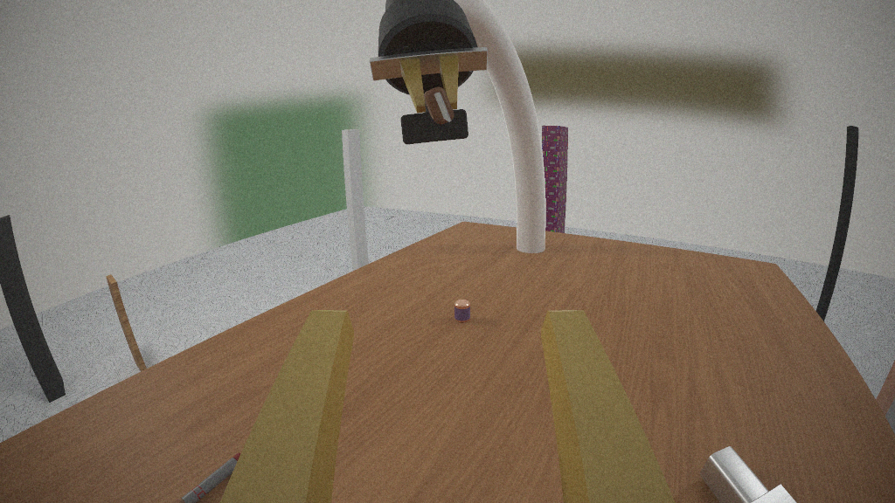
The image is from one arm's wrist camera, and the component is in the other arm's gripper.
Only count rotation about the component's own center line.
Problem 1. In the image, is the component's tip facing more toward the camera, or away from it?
Toward

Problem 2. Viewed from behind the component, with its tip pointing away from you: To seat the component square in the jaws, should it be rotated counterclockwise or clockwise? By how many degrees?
Counterclockwise, 16.4°

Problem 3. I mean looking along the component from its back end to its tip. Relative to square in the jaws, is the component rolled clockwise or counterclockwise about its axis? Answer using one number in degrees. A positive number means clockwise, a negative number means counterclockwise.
16.4

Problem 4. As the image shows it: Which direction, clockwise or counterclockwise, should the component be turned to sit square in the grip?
Clockwise
